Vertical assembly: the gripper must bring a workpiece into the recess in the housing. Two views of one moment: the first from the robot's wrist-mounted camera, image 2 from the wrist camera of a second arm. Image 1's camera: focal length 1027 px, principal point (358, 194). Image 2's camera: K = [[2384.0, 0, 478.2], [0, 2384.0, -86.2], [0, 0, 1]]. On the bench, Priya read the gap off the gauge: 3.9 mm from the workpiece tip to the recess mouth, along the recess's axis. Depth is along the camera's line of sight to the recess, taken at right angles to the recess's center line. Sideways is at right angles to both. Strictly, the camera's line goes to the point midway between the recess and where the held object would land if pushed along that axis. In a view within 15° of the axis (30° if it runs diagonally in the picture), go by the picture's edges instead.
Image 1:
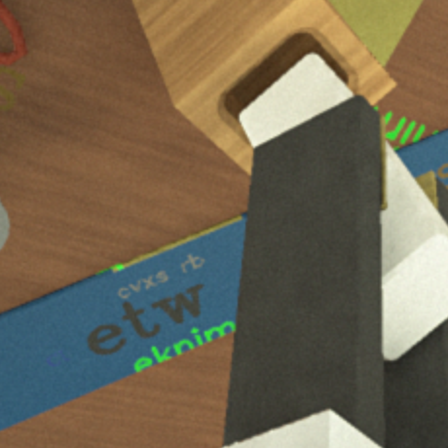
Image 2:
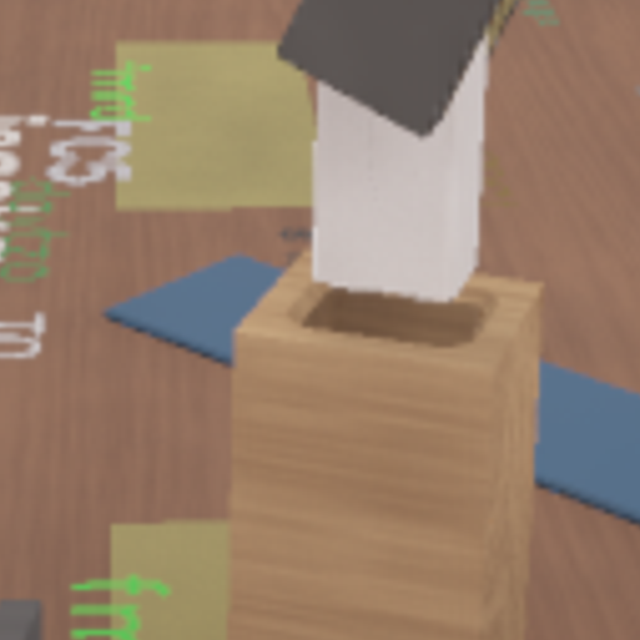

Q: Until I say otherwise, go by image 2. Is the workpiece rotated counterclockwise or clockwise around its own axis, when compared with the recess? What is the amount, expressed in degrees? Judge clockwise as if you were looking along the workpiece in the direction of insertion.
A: 0°
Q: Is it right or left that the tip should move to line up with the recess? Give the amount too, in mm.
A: 0 mm
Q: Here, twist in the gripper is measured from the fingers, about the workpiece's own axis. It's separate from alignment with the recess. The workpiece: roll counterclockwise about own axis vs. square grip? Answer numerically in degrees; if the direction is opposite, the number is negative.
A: 0
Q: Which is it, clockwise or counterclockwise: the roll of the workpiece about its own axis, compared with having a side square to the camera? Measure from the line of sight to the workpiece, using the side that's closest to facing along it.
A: Clockwise
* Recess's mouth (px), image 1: (289, 95)
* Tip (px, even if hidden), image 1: (295, 105)
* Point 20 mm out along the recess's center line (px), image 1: (324, 153)
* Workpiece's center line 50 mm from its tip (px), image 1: (404, 284)
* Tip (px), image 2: (395, 275)
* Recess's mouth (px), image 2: (393, 307)
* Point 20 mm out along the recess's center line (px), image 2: (400, 140)
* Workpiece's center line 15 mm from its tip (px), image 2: (399, 150)
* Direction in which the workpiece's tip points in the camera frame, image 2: [-0.04, 0.97, 0.25]
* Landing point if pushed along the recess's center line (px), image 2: (393, 307)
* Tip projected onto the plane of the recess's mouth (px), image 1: (289, 95)
